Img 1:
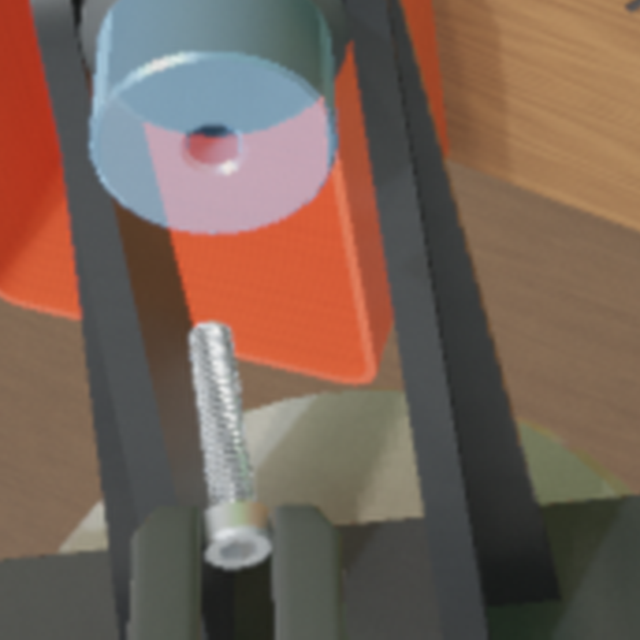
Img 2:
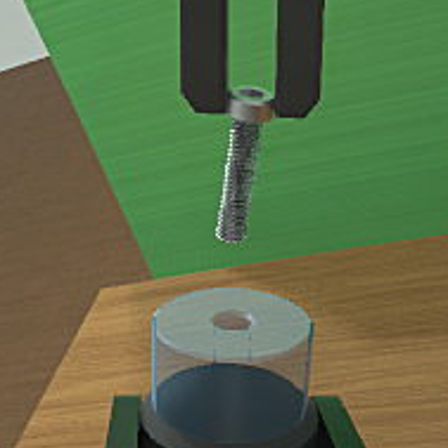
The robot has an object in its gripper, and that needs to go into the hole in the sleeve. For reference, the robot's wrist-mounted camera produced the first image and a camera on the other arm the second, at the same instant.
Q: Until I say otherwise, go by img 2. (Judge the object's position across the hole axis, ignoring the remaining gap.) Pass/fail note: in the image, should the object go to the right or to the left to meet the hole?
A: To the right
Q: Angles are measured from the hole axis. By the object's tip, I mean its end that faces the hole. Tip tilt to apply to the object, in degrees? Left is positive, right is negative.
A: -6°
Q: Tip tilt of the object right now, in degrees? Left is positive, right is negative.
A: +6°
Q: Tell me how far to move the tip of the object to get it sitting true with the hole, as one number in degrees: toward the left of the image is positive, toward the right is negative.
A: -6°
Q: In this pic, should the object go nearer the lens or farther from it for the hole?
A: Farther
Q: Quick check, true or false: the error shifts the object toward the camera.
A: True
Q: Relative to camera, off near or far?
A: Near
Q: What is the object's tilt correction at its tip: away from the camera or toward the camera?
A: The tip needs 7° toward the camera.
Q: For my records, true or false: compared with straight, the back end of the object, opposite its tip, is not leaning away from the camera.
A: True
